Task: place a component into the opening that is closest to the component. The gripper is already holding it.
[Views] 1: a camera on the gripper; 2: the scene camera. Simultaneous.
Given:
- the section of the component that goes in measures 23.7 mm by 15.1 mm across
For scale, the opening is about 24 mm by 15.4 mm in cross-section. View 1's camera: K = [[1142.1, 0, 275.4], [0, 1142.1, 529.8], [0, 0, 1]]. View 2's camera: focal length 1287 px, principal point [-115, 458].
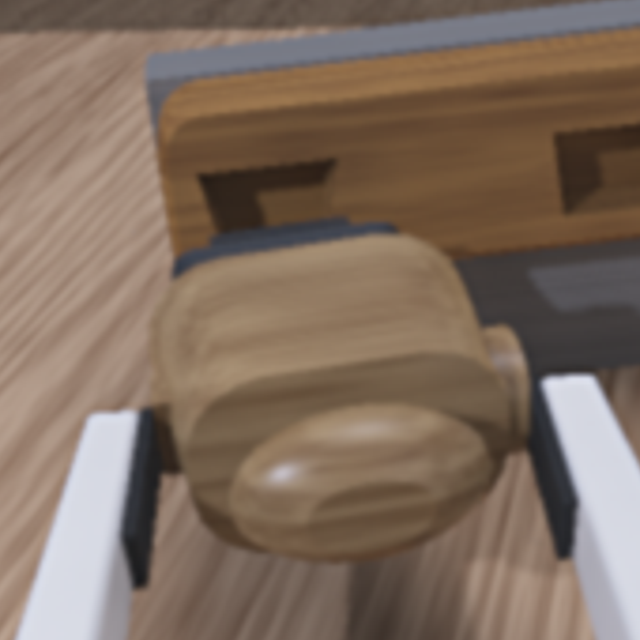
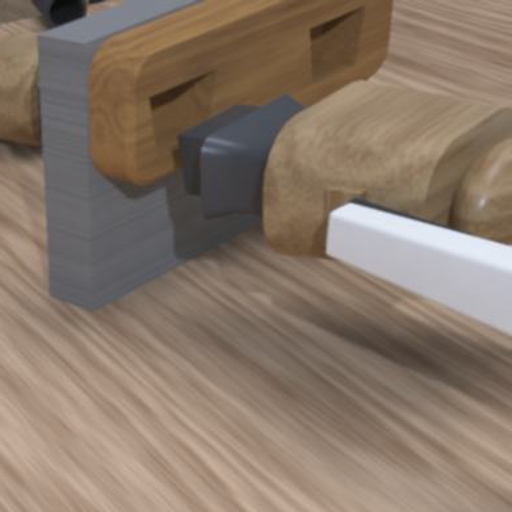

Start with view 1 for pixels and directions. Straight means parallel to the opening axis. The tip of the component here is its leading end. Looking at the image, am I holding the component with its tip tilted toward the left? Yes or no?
Yes

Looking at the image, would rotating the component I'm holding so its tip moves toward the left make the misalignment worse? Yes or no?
Yes

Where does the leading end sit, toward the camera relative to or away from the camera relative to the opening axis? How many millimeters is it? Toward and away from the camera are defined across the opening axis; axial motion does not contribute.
Away, 7.6 mm

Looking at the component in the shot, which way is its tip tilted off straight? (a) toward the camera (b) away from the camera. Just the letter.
b

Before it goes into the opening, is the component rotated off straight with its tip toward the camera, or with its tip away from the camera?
It's rotated with its tip away from the camera.

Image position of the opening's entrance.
[271, 209]

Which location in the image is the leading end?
[281, 265]

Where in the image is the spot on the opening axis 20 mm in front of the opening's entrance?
[277, 260]

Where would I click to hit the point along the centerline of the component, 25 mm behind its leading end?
[303, 328]

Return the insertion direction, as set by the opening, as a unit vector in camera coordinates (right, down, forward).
[-0.05, -0.62, 0.78]

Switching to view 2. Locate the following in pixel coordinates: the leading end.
[205, 150]

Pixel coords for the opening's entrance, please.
[183, 115]

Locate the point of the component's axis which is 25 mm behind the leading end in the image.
[301, 164]

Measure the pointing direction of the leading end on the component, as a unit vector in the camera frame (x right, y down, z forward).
[-0.69, -0.28, 0.67]

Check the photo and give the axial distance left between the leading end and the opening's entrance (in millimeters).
6.3 mm

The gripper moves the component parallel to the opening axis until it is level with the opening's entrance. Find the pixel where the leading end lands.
[184, 145]

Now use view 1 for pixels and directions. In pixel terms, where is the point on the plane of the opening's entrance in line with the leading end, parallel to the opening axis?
[279, 249]

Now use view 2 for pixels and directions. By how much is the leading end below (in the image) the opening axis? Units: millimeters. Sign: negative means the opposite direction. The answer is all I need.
+6.6
